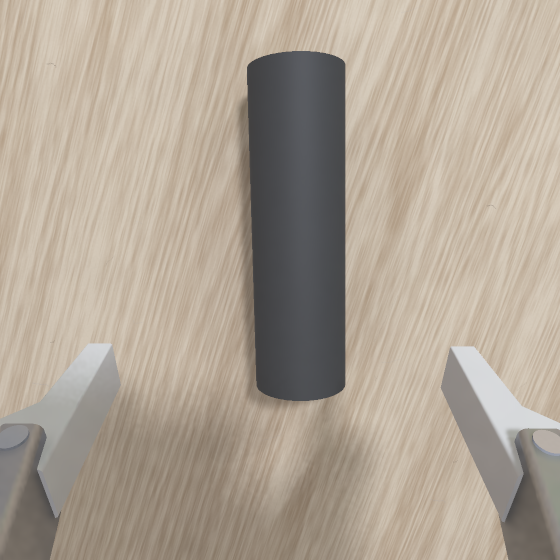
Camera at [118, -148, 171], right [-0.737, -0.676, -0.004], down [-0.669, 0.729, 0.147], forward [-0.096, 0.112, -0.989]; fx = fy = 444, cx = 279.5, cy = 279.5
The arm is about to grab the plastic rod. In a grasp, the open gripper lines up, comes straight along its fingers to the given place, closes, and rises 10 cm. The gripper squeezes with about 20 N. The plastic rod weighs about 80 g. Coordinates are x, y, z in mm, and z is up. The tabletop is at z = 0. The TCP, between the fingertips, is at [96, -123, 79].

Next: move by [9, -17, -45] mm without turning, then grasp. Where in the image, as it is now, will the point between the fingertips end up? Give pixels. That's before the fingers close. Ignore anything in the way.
[296, 257]

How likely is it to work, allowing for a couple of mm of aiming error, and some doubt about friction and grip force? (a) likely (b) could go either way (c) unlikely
c
